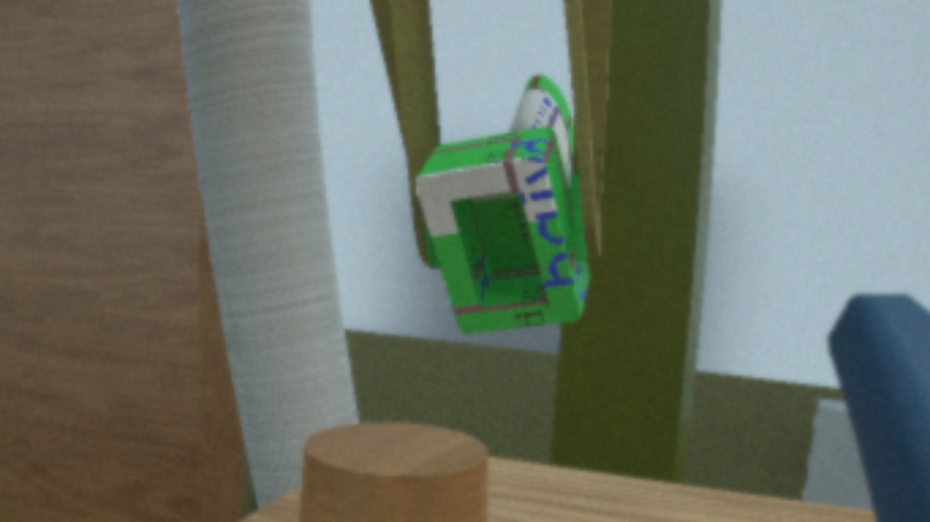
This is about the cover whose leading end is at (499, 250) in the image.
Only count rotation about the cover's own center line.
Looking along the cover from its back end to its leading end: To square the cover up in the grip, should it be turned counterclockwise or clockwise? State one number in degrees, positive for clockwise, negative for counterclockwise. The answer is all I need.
-7

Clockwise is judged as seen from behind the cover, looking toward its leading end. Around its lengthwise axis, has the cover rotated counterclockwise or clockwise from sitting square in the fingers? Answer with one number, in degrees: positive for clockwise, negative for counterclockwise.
7

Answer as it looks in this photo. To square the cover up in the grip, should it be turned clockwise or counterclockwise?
clockwise

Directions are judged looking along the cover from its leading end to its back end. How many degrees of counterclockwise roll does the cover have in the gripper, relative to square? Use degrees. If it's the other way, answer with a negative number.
7
